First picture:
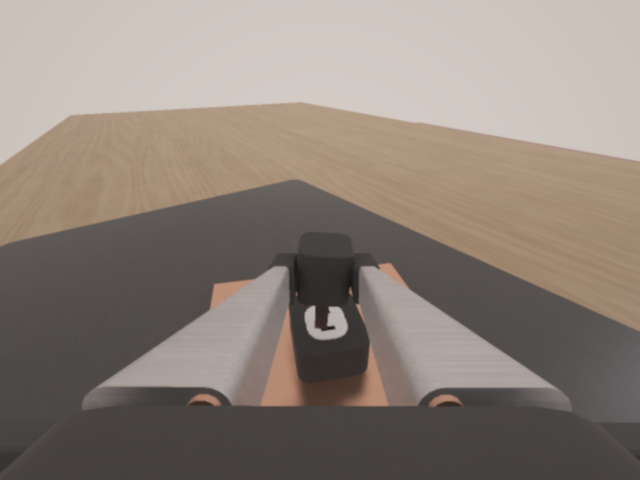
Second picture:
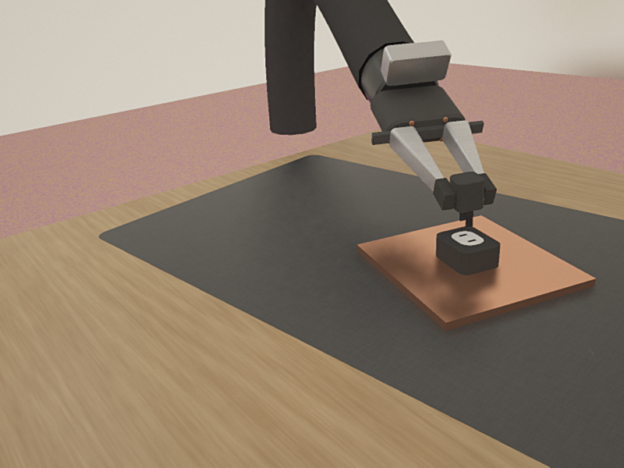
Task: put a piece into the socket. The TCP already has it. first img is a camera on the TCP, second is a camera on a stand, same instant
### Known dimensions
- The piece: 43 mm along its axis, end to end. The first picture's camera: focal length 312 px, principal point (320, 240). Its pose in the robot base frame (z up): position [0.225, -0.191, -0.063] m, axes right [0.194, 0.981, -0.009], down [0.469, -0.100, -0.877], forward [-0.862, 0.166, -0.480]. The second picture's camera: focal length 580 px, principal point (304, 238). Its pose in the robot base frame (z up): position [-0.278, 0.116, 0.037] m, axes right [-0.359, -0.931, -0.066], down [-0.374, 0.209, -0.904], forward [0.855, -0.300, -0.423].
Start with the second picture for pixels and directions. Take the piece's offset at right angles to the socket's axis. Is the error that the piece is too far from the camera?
Yes

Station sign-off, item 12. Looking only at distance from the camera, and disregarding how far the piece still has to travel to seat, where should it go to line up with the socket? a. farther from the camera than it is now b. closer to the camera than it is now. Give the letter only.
b

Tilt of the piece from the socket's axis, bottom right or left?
Right

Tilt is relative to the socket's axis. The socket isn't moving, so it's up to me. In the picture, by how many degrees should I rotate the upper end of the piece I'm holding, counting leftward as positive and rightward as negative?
-2°

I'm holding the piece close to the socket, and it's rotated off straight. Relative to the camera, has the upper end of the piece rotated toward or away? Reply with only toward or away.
toward

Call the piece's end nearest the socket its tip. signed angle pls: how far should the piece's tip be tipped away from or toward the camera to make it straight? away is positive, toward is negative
-4°

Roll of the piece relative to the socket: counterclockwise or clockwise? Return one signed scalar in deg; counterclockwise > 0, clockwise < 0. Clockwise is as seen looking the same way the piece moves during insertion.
-12
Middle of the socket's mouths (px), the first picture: (325, 320)
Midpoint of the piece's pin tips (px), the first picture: (320, 319)
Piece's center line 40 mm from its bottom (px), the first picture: (325, 249)
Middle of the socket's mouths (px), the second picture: (467, 237)
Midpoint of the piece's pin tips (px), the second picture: (466, 223)
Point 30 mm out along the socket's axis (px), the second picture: (469, 205)
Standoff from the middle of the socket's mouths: 9.1 mm
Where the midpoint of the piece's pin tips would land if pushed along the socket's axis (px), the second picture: (465, 233)
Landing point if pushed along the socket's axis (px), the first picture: (320, 332)
